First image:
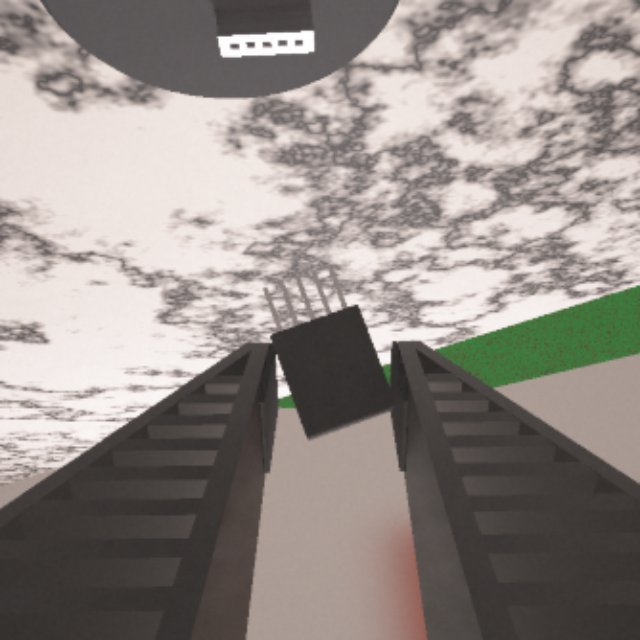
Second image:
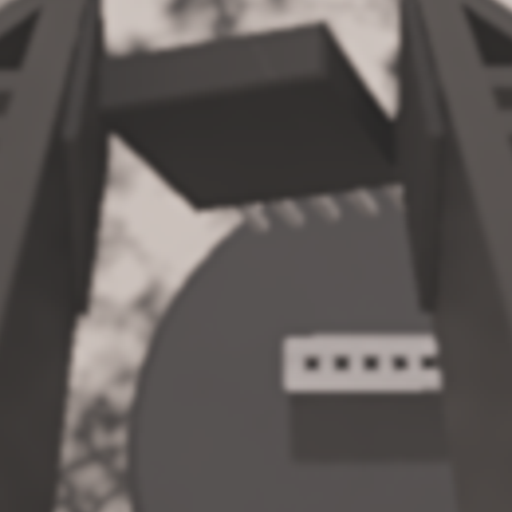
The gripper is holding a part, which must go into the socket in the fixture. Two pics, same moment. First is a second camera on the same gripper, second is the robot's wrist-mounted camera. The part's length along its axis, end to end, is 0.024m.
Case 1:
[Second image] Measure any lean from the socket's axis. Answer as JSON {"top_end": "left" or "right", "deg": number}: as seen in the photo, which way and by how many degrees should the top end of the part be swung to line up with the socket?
{"top_end": "right", "deg": 15.3}
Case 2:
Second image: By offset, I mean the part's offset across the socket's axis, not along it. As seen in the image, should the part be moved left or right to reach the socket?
Right
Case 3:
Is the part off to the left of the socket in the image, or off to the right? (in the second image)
It's off to the left.
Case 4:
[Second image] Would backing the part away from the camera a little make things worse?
No
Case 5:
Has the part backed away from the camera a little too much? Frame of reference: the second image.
No
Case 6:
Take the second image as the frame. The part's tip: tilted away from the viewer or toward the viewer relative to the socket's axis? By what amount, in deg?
1.6 deg toward
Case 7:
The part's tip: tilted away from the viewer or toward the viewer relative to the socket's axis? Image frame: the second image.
toward
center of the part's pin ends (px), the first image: (297, 276)
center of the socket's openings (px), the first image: (266, 44)
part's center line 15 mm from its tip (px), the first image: (331, 369)
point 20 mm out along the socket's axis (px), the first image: (275, 161)
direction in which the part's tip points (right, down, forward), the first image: [-0.35, -0.93, 0.12]
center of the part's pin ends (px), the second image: (333, 216)
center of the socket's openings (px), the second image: (370, 363)
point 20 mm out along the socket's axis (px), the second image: (366, 291)
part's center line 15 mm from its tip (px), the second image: (257, 127)
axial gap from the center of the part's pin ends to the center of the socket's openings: 39 mm
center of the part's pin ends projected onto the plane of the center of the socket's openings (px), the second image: (349, 375)
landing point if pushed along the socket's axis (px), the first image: (278, 39)
